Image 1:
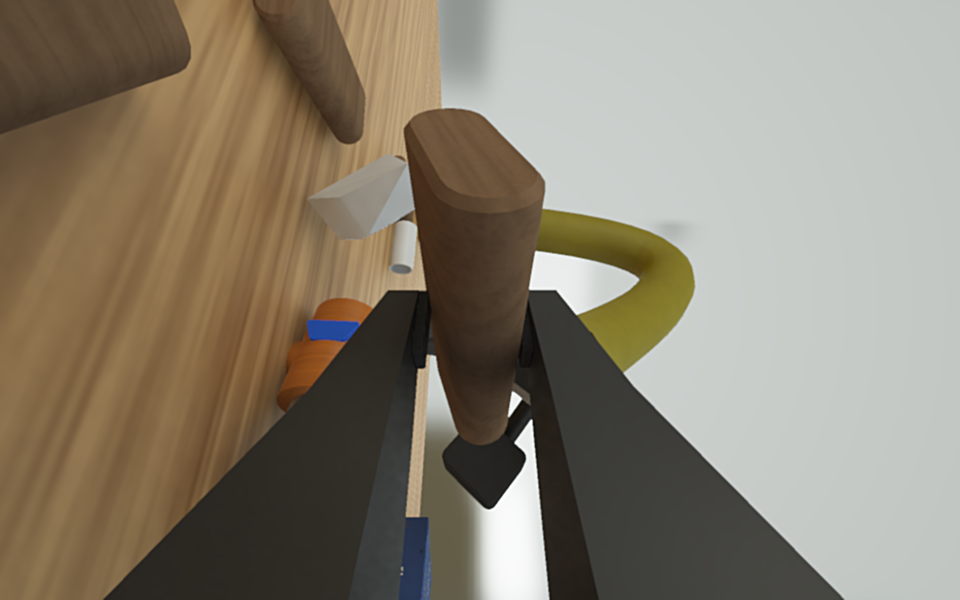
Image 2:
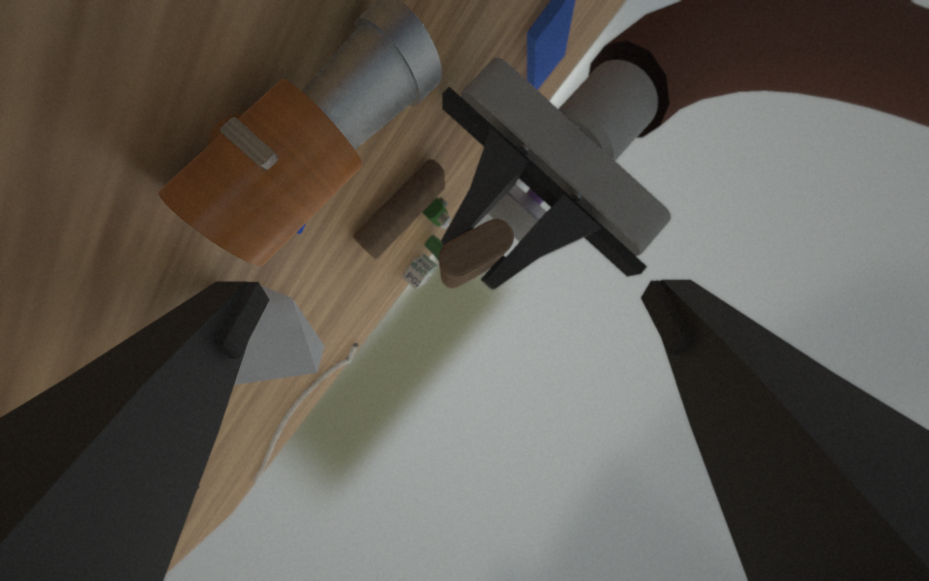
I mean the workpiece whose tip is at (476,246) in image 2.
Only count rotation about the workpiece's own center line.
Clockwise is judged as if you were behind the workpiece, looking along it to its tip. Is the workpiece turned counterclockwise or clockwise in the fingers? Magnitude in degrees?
18.4° counterclockwise
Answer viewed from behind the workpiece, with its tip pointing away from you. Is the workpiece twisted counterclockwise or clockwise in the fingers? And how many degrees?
18.4° counterclockwise
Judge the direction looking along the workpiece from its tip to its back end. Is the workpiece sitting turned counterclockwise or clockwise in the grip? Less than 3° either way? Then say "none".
clockwise
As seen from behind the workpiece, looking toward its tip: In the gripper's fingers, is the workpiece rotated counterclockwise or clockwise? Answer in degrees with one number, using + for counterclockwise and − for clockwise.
18.4
